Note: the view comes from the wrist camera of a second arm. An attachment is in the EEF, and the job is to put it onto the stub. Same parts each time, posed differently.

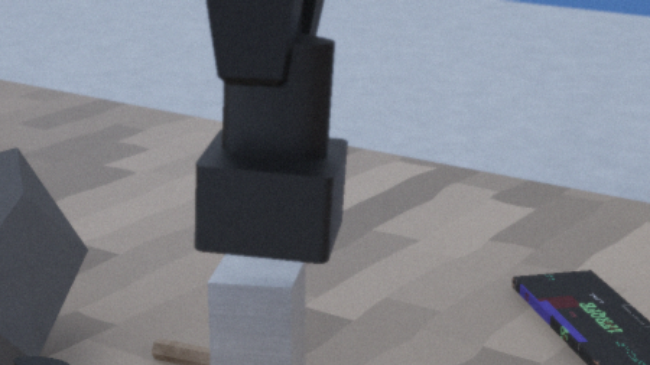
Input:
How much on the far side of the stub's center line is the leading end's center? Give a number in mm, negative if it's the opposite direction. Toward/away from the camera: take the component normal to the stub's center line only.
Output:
-3.8

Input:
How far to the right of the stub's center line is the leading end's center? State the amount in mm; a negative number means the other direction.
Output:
2.9

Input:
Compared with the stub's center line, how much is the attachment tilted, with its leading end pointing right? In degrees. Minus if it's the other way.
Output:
-3

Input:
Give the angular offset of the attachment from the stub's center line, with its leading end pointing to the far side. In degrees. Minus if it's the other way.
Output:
1

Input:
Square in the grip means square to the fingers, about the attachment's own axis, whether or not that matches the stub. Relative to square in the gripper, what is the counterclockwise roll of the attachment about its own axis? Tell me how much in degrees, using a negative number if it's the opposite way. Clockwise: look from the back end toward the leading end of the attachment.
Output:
3
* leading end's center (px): (270, 234)
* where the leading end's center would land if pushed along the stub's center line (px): (271, 275)

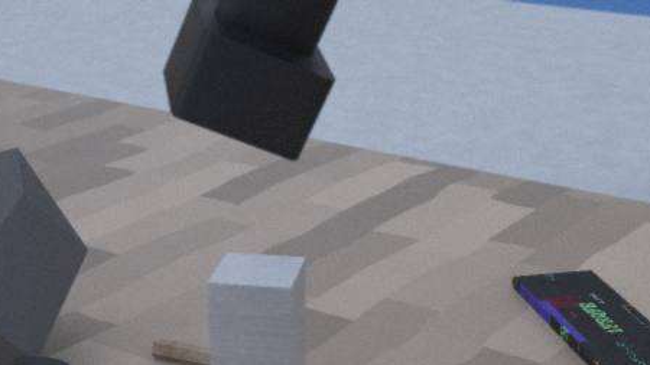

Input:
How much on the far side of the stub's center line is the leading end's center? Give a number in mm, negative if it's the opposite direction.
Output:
1.1

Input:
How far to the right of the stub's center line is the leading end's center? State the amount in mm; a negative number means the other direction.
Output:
-5.7

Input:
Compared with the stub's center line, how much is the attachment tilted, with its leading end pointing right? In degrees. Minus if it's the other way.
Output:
-24

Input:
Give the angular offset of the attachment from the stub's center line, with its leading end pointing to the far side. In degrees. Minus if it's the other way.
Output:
3
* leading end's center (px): (228, 115)
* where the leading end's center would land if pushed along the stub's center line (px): (232, 268)

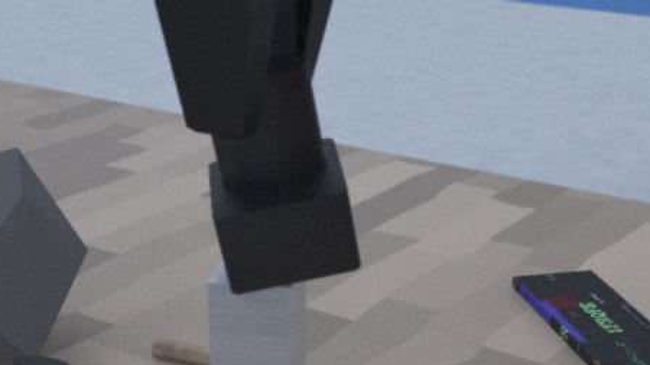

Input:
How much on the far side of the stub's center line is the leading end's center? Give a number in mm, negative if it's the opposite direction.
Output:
-0.7

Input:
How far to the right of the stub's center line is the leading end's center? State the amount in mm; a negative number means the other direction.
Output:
7.4

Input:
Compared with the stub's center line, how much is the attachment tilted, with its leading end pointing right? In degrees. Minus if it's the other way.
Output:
11

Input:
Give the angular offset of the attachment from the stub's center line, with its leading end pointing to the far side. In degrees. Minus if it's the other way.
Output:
8

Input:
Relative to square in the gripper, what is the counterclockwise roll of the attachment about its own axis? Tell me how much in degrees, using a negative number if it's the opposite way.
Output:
29
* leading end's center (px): (291, 251)
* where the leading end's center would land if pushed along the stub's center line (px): (291, 270)

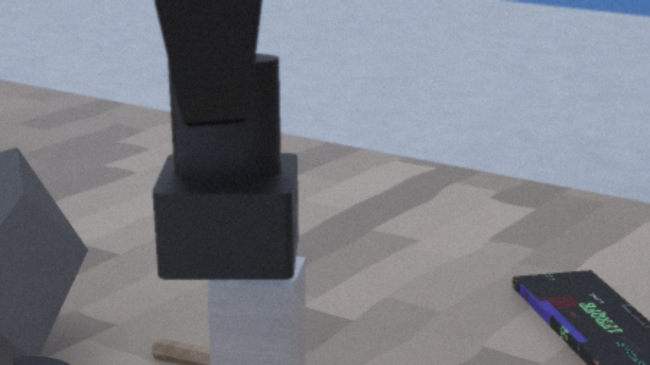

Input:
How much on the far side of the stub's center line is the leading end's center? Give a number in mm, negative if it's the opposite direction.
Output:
-6.6

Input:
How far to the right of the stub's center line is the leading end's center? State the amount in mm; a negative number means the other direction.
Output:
-5.8

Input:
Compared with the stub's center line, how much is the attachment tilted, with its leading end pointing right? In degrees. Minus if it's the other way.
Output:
1

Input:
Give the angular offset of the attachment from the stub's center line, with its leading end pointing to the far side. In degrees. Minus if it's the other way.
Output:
0

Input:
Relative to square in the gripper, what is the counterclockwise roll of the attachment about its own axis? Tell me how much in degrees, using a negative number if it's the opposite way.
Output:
-10
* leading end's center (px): (230, 255)
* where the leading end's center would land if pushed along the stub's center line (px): (231, 281)

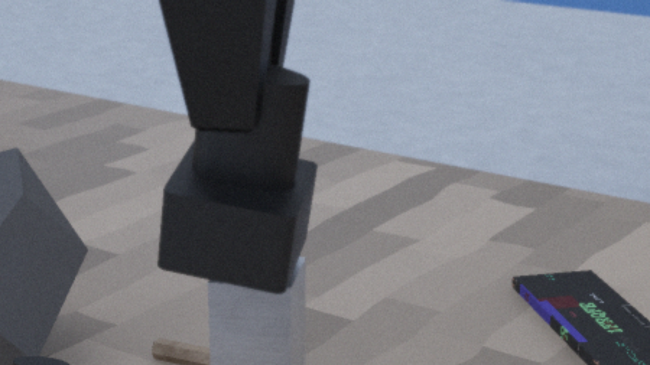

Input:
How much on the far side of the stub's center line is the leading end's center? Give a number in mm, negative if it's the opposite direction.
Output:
1.1

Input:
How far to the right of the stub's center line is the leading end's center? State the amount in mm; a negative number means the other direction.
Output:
-5.1

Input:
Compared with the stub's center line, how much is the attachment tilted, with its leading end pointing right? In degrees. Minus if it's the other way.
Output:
-7

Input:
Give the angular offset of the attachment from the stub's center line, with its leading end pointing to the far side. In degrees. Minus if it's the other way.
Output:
9

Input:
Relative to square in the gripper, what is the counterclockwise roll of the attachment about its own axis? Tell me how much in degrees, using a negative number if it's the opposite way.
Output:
1
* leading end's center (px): (234, 252)
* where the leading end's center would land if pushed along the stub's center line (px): (234, 268)

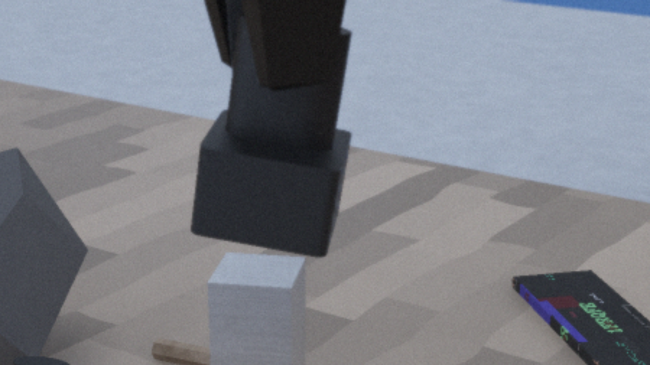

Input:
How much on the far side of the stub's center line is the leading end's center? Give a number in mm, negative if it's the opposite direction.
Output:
-7.8

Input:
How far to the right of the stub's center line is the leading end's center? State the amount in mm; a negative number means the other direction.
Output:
2.1

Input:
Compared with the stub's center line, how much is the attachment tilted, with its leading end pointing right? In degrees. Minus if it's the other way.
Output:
-8

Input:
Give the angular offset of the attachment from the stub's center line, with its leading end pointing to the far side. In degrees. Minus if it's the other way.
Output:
2

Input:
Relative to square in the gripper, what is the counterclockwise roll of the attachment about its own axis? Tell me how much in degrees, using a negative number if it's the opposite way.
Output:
-29
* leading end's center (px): (266, 222)
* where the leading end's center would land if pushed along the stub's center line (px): (267, 282)
